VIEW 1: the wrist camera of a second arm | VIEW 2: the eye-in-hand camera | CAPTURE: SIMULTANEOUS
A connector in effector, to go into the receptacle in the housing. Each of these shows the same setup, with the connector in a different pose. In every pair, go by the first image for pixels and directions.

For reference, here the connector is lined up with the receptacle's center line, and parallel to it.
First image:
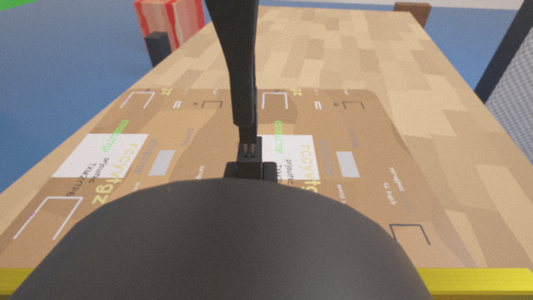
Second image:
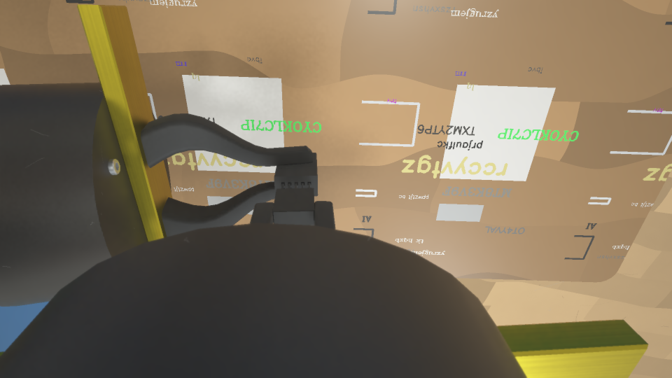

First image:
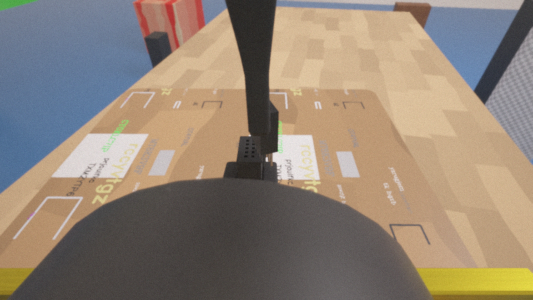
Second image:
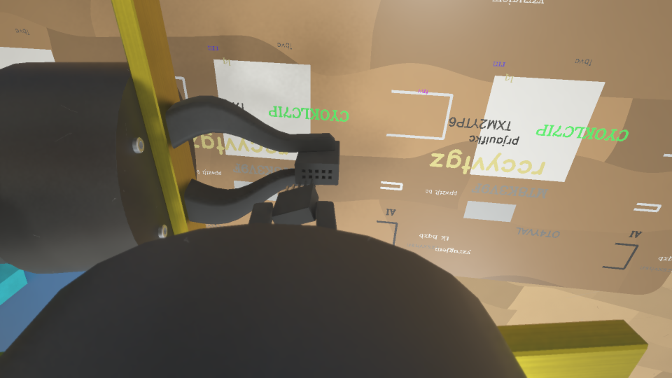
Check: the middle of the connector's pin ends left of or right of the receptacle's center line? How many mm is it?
5.0 mm right
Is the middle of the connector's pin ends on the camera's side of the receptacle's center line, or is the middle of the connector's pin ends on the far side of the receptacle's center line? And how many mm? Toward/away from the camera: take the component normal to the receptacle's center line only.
6.4 mm to the camera's side

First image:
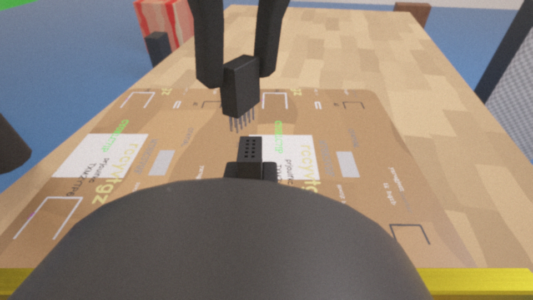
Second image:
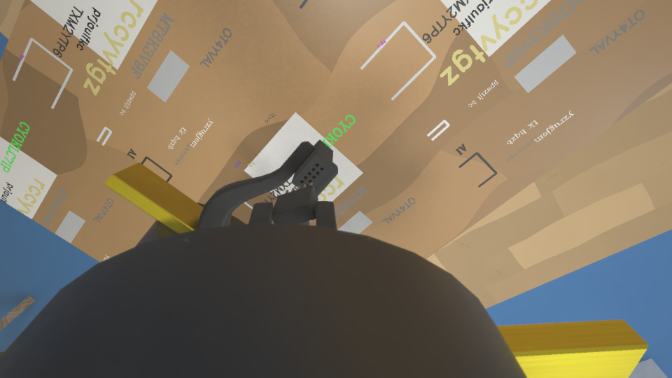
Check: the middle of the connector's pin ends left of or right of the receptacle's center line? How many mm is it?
2.1 mm left
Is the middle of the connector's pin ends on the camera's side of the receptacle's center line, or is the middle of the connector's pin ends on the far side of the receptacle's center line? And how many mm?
2.9 mm to the camera's side

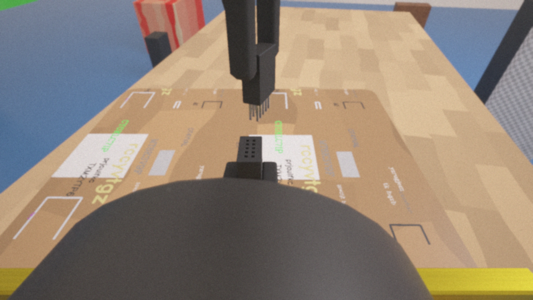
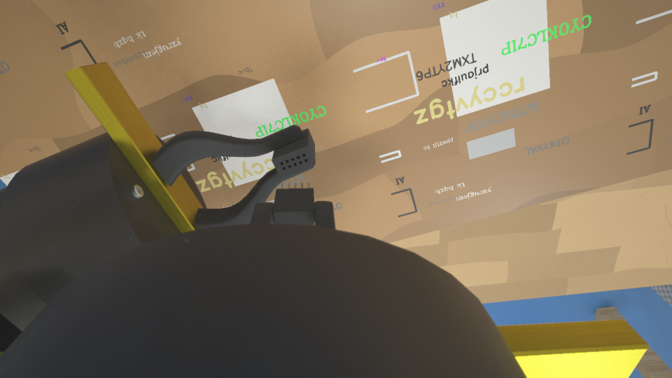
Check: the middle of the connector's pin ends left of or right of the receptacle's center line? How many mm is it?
4.1 mm right
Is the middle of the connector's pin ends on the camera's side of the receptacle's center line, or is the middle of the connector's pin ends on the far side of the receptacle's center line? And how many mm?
0.5 mm to the camera's side

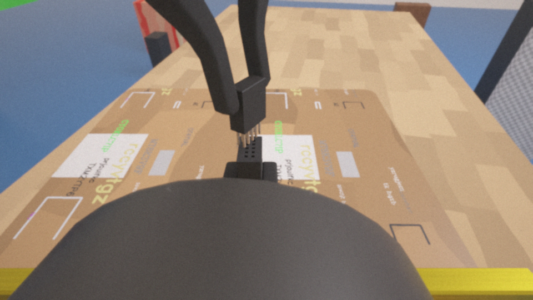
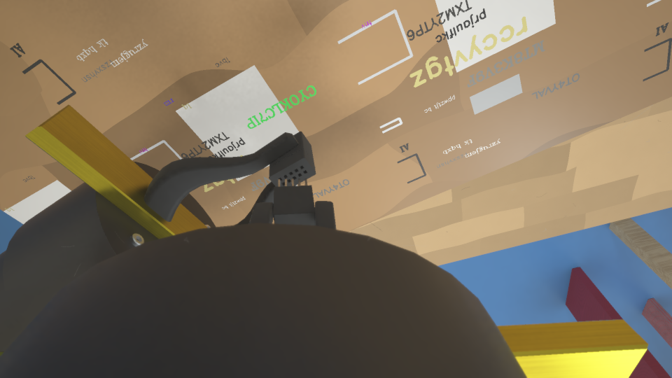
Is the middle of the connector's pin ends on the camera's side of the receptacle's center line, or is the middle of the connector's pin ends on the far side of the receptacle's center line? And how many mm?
0.2 mm to the camera's side

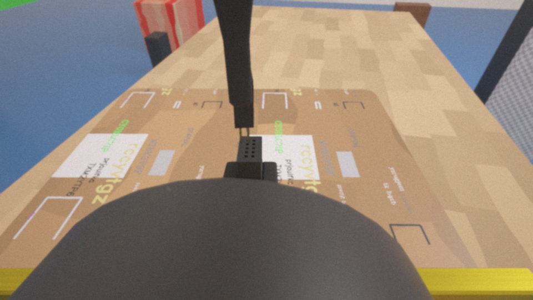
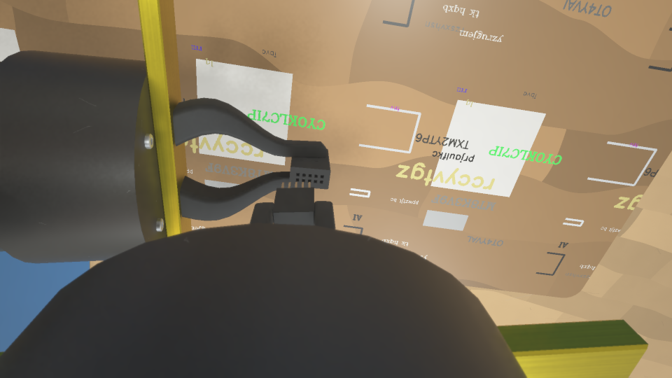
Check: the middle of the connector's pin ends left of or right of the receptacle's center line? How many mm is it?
1.9 mm left
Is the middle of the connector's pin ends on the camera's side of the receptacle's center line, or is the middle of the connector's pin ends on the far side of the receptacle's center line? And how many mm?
5.1 mm to the camera's side
